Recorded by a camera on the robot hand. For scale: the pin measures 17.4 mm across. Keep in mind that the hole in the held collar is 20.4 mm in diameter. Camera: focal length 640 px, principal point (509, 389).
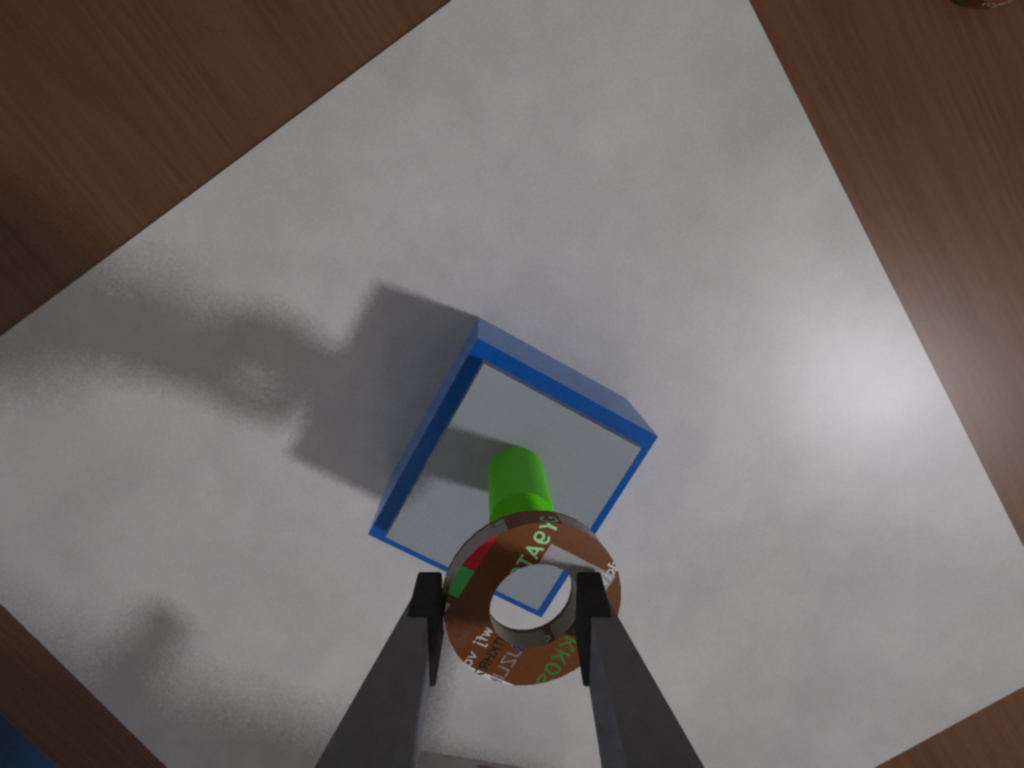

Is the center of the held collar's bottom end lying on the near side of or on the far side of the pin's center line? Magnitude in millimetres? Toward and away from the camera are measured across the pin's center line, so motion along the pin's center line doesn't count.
far side, 5.9 mm
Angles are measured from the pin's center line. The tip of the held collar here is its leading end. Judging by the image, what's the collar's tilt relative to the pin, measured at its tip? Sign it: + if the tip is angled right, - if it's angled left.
-9°
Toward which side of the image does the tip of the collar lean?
Left
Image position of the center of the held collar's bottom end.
(528, 590)
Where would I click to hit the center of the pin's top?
(522, 523)
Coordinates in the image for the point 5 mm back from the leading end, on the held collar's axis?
(533, 602)
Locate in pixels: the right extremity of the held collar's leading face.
(610, 571)
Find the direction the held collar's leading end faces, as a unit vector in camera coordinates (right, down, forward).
[-0.20, -0.23, 0.95]
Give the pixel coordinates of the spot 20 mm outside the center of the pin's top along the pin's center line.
(527, 562)
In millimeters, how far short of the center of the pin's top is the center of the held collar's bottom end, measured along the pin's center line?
22.0 mm
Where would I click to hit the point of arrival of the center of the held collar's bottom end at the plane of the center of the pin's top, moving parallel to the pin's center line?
(522, 544)
